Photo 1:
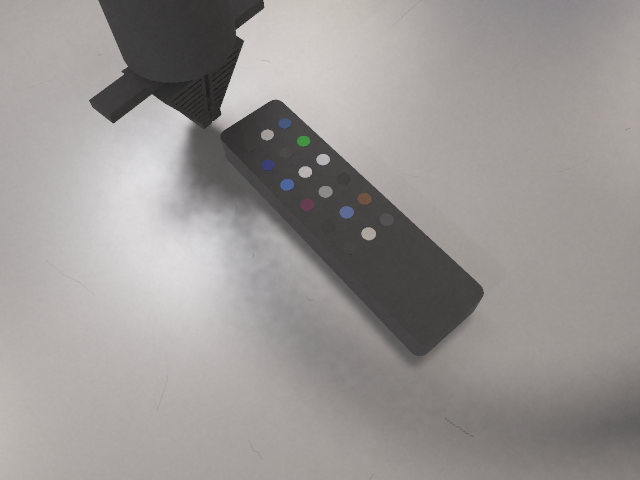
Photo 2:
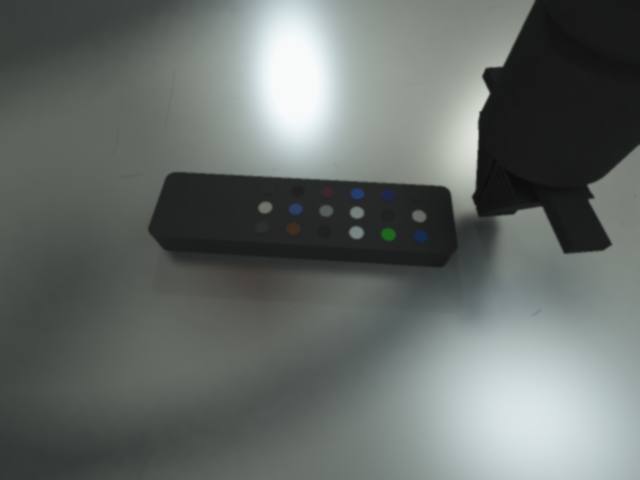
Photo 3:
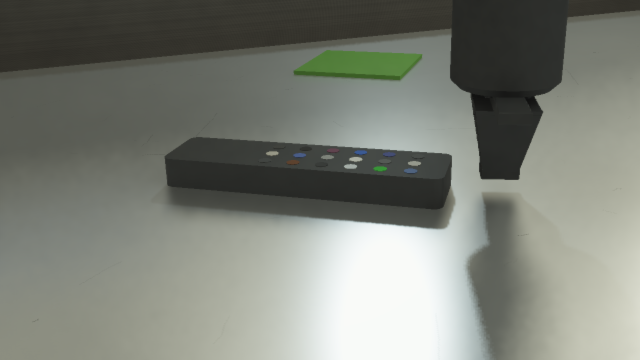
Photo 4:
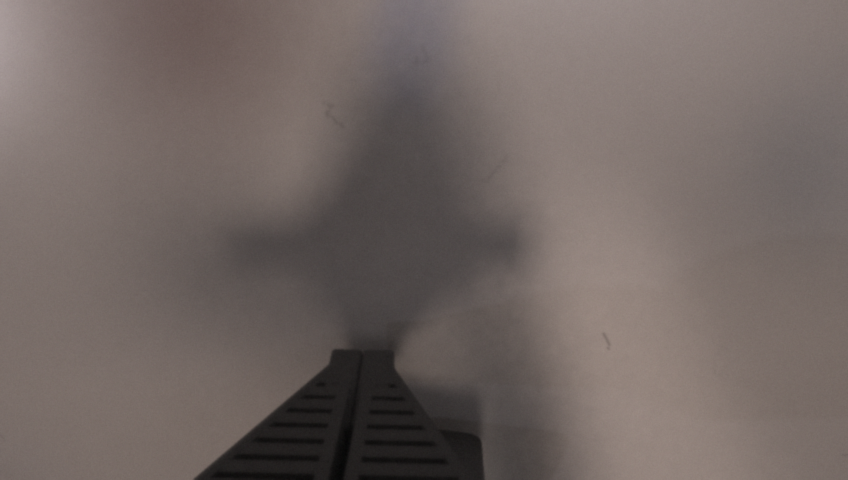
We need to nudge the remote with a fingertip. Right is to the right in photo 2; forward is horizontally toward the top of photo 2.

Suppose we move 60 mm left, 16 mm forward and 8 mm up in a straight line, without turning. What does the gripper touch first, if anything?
The remote
